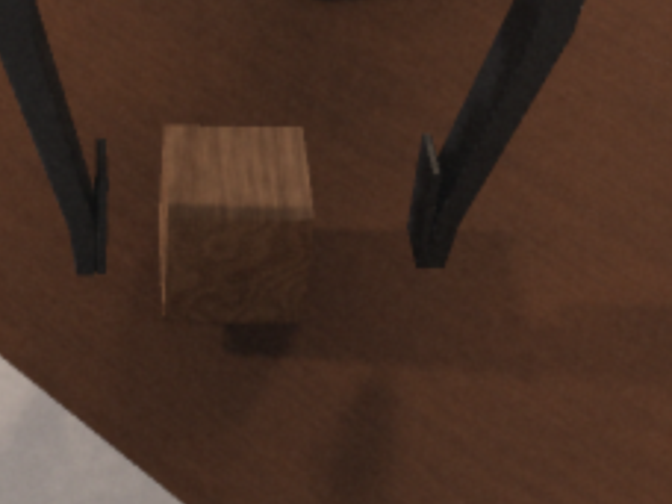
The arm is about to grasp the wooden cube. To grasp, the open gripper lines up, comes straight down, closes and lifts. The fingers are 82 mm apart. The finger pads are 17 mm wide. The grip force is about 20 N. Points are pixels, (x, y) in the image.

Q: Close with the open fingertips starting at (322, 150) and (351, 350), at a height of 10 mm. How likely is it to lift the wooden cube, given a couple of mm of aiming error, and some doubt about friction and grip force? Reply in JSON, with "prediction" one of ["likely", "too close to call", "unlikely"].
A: {"prediction": "unlikely"}
